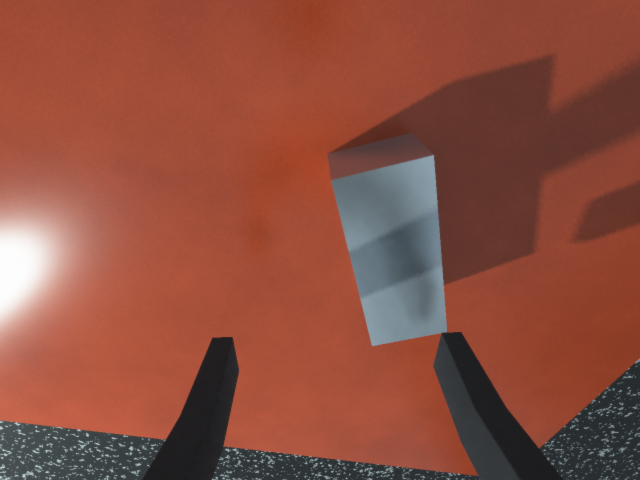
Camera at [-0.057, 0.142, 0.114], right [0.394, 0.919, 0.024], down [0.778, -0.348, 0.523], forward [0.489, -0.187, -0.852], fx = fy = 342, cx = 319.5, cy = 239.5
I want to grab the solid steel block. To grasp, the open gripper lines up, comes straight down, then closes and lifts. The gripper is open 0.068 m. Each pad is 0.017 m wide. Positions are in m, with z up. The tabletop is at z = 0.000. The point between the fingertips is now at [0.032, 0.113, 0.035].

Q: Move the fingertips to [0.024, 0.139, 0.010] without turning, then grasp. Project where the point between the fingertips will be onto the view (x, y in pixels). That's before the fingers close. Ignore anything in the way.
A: [390, 265]

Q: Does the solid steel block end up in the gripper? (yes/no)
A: yes

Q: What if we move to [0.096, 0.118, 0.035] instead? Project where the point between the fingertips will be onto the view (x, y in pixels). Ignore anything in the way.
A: [404, 441]
